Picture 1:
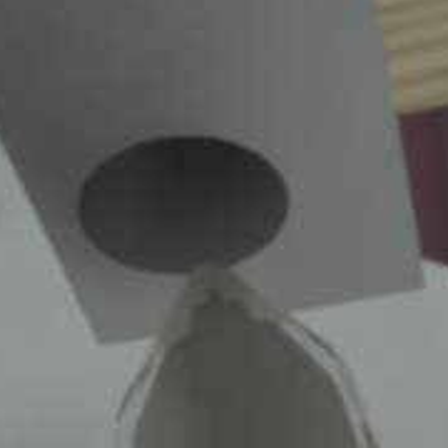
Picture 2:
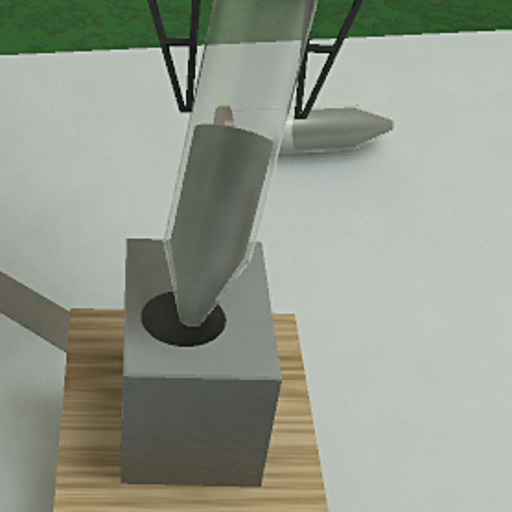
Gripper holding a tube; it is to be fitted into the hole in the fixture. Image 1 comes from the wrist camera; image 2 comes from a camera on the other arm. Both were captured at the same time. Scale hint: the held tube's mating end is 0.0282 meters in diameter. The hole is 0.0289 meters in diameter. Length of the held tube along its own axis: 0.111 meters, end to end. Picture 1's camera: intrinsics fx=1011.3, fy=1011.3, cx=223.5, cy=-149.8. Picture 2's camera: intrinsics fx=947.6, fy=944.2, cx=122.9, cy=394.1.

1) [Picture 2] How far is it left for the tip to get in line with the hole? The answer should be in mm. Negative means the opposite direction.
2.4
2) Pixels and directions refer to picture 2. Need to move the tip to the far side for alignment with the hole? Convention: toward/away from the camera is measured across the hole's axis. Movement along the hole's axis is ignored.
Yes
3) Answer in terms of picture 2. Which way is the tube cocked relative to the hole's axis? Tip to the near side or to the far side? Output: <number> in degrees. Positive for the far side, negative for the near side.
-18
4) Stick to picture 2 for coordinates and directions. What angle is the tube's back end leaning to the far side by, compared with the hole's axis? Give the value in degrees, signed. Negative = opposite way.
18
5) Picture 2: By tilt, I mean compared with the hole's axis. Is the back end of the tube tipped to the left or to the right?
right
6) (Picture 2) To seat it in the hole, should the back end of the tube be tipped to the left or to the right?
left
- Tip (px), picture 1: (211,285)
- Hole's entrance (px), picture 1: (183,209)
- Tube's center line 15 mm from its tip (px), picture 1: (227,364)
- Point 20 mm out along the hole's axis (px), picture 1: (187,348)
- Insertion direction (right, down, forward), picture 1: [-0.05, -0.53, 0.84]
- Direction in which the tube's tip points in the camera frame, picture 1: [-0.14, -0.22, 0.96]
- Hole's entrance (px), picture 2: (183,318)
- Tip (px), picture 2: (190,322)
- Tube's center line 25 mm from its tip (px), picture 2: (207,250)
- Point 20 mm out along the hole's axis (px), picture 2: (187,271)
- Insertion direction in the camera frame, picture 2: [-0.02, 0.70, 0.71]
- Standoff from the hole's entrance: 6.0 mm
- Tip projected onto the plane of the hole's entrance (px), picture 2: (188,335)
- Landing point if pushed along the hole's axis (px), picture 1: (209,247)
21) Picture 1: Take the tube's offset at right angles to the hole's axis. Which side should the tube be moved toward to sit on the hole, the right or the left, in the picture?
left
